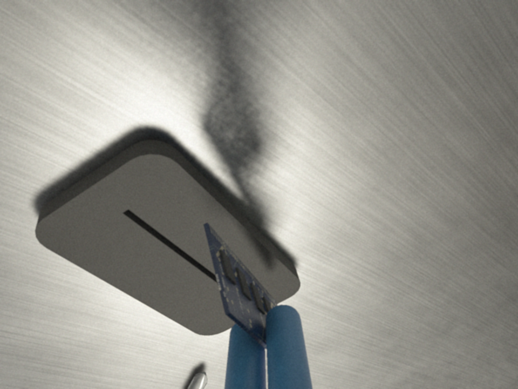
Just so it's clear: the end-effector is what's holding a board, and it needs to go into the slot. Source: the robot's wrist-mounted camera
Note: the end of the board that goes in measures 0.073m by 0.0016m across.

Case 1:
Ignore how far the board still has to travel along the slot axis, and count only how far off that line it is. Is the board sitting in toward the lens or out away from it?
in

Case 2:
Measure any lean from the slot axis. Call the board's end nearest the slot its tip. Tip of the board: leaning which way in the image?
Left

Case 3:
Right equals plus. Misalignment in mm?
24.0 mm

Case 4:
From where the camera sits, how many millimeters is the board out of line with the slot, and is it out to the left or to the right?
24.0 mm, to the right

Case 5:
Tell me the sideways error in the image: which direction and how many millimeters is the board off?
Right, 24.0 mm

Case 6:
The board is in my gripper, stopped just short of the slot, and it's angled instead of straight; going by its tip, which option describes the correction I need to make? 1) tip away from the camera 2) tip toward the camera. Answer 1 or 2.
1

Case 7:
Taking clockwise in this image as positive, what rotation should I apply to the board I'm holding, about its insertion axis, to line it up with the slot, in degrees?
-8.6°

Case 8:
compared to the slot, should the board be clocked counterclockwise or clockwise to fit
counterclockwise
